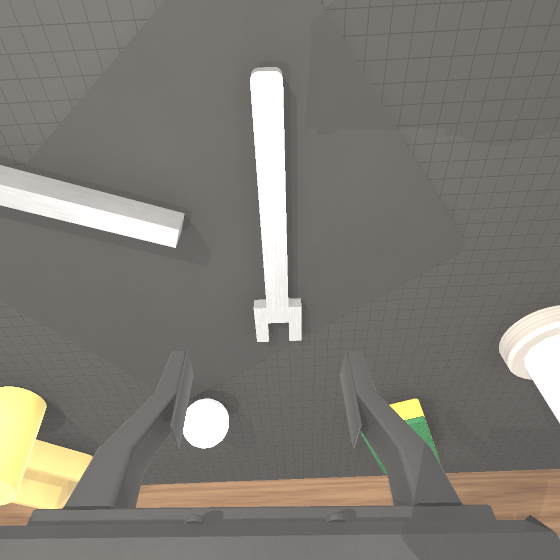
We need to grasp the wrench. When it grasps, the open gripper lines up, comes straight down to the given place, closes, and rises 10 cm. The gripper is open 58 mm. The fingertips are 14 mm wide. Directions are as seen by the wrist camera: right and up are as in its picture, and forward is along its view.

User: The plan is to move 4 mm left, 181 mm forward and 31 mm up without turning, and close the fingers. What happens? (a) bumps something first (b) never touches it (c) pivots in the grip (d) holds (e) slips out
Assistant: d
